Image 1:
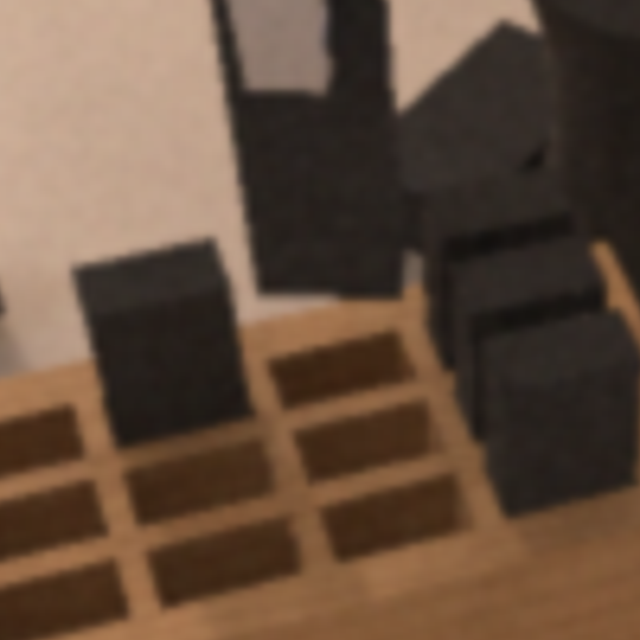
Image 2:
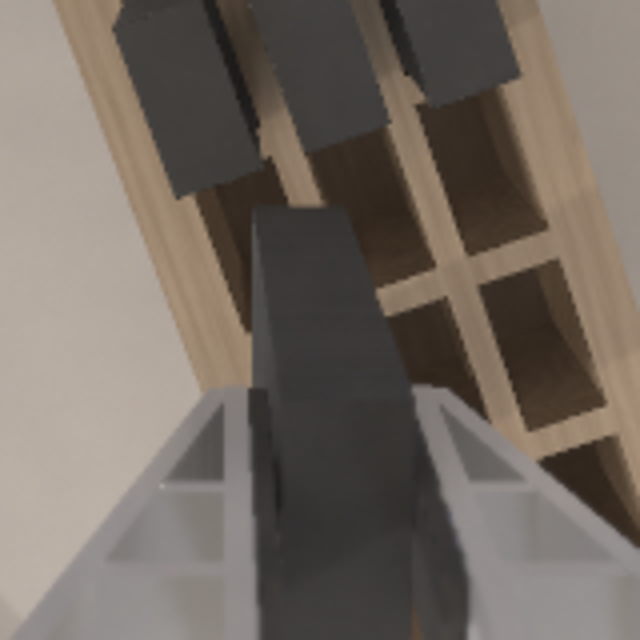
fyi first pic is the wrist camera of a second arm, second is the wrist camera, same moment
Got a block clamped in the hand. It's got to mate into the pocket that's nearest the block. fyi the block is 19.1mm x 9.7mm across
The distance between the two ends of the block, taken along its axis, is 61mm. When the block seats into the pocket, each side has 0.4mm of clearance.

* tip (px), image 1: (332, 272)
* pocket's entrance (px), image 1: (341, 369)
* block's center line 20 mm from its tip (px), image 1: (319, 161)
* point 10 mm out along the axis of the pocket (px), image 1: (336, 321)
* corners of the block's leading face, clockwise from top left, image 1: (263, 244), (406, 248), (402, 301), (256, 297)
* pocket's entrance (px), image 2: (258, 246)
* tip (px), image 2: (297, 293)
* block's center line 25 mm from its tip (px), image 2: (313, 367)
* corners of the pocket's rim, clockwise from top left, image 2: (189, 184), (272, 155), (327, 306), (245, 335)
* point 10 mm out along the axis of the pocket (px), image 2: (260, 267)
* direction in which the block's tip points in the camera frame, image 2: [-0.02, -0.19, 0.98]
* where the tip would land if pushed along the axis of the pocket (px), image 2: (288, 240)
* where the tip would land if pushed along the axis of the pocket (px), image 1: (344, 388)
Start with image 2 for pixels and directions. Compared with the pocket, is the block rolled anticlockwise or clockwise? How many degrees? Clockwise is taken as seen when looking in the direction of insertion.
20 deg clockwise
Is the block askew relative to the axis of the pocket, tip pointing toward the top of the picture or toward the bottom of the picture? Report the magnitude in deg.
0 deg
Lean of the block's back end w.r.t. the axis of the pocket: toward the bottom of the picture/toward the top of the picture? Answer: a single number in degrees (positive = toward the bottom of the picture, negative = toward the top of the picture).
0
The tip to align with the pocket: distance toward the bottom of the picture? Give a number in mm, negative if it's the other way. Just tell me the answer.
0.7
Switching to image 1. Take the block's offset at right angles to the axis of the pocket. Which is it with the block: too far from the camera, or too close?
Too close to the camera, 3.7 mm.
